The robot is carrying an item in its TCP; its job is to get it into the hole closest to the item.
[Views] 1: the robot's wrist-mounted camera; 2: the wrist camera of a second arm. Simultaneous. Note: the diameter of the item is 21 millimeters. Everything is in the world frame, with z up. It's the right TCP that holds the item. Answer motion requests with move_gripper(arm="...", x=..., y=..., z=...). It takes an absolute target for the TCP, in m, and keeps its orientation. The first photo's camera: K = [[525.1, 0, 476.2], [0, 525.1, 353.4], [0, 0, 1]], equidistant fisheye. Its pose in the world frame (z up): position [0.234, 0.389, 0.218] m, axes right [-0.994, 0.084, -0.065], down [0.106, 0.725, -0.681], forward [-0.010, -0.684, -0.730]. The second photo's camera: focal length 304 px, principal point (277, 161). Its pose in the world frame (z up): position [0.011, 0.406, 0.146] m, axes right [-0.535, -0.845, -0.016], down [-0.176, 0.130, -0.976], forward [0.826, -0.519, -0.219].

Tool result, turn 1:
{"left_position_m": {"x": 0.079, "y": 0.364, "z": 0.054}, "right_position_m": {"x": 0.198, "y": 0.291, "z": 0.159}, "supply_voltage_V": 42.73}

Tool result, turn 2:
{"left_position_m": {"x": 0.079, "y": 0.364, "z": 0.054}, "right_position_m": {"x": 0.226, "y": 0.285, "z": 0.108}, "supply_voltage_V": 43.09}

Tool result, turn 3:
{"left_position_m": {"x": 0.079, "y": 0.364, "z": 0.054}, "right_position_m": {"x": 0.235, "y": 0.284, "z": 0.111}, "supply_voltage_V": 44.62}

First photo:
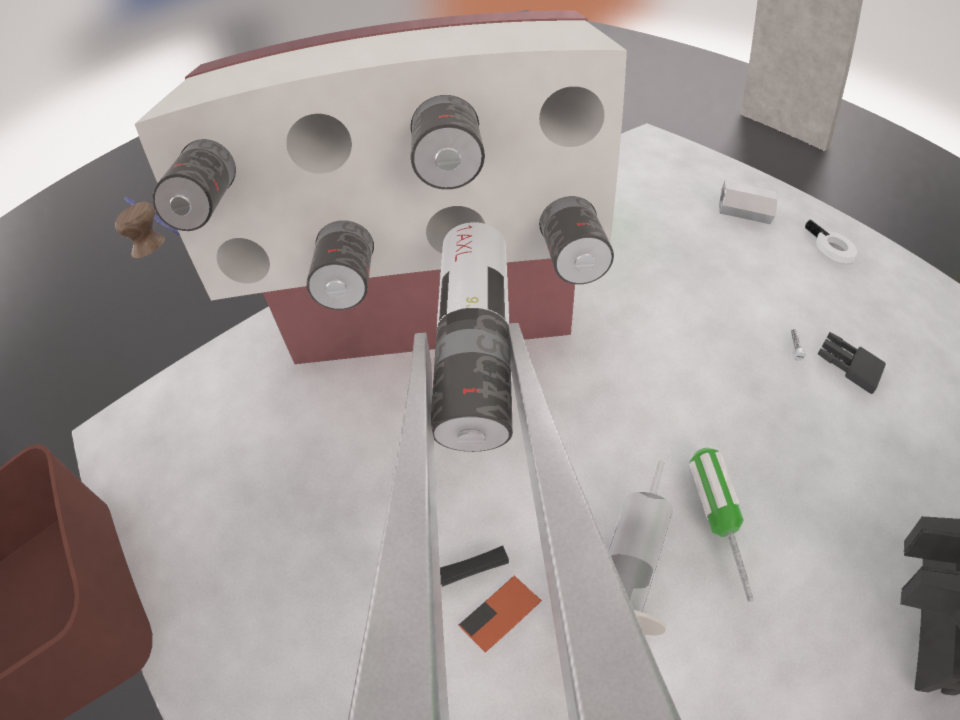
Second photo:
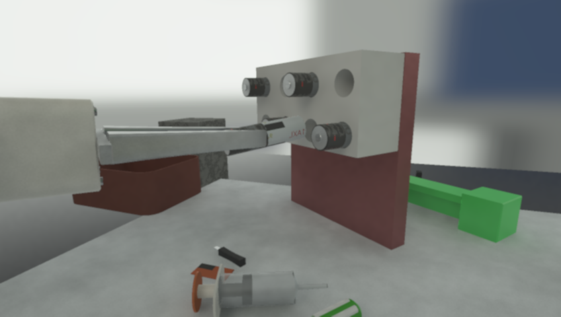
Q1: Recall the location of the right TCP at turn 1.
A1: {"x": 0.198, "y": 0.291, "z": 0.159}
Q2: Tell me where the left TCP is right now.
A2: {"x": 0.079, "y": 0.364, "z": 0.054}
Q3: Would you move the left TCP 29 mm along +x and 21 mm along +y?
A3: move_gripper(arm="left", x=0.108, y=0.385, z=0.054)
